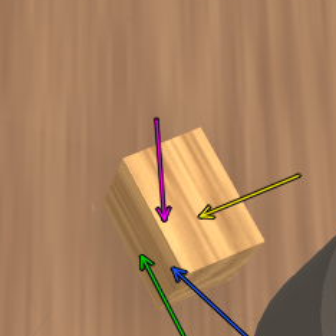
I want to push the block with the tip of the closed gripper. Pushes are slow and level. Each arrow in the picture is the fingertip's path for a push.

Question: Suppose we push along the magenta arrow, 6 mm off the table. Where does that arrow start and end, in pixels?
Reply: From [156, 119] to [164, 219]

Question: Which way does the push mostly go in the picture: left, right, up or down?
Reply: down

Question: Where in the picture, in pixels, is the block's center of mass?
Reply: [178, 221]

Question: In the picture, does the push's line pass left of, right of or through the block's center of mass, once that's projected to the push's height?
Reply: Through it

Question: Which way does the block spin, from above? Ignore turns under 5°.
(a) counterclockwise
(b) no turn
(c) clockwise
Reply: b
